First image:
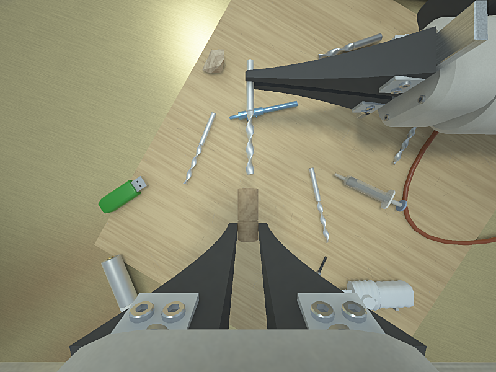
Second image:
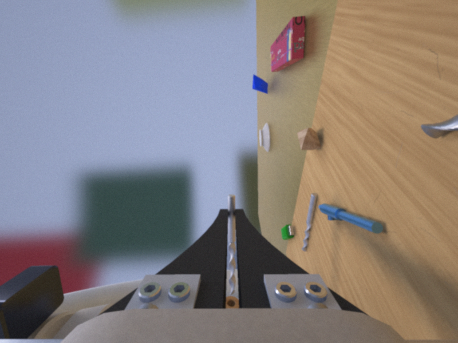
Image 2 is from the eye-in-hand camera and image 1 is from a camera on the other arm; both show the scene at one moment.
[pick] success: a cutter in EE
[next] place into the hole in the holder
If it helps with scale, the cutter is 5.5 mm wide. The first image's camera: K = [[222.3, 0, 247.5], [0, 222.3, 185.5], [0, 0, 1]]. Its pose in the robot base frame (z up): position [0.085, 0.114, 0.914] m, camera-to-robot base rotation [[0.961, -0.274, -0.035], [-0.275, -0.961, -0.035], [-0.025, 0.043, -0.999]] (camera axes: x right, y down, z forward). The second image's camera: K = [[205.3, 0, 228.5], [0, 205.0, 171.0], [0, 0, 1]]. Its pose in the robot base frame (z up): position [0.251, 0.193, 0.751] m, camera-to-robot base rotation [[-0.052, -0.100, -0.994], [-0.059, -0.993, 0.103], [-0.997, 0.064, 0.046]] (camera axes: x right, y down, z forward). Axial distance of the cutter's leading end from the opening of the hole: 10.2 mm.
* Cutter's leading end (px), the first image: [249, 174]
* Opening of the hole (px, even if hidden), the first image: [247, 189]
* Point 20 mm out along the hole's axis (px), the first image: [247, 160]
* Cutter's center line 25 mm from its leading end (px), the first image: [250, 138]
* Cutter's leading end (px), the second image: [232, 292]
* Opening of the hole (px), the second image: [231, 302]
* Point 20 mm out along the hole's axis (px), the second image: [233, 280]
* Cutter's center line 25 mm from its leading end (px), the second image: [232, 263]
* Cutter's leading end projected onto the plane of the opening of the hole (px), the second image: [231, 304]
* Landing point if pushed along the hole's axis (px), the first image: [249, 189]
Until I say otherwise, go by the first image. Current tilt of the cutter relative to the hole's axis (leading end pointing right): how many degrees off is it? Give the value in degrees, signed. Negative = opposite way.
-0.2
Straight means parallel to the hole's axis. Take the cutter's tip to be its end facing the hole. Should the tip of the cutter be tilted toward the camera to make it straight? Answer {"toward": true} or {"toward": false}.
{"toward": true}
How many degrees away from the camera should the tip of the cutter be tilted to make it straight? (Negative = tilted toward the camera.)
-5.0°
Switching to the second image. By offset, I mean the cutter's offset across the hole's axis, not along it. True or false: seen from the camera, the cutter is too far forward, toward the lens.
True
